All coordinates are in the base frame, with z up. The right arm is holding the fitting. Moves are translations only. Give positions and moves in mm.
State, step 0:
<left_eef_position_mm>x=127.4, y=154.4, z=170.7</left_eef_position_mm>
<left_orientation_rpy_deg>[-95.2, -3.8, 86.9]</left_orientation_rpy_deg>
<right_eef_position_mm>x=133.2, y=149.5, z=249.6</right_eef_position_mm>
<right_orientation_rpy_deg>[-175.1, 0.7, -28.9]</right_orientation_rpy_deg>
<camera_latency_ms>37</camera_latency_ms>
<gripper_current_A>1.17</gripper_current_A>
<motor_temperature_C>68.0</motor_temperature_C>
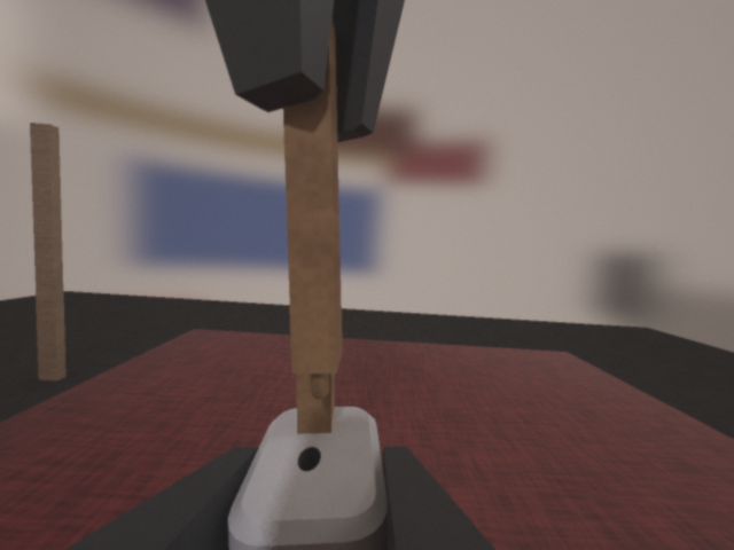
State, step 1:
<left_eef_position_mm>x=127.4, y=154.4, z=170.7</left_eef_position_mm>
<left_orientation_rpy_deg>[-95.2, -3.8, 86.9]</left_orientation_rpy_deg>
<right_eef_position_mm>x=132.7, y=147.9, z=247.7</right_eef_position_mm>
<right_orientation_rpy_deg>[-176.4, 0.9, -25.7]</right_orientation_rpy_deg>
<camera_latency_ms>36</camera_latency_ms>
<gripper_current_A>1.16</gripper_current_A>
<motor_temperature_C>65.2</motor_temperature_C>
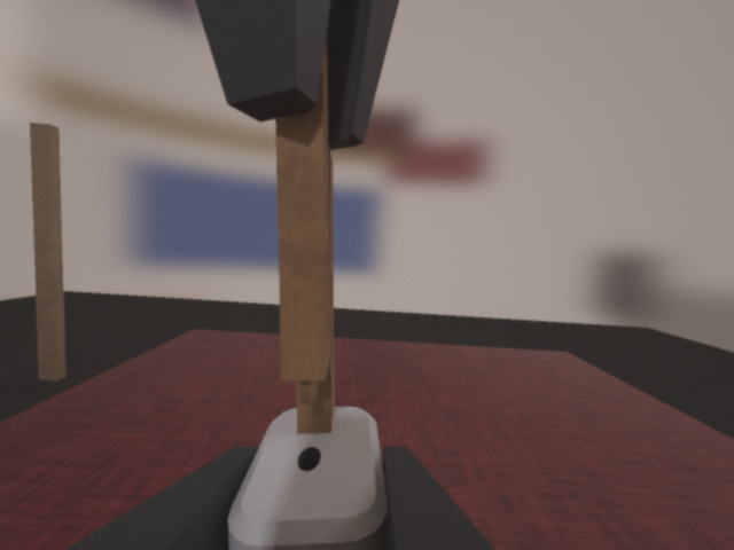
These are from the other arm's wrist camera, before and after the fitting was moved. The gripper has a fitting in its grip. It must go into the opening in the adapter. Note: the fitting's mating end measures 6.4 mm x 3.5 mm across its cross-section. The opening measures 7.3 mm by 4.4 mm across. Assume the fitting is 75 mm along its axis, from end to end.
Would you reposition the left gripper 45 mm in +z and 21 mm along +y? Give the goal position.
x=127.4, y=175.4, z=215.7
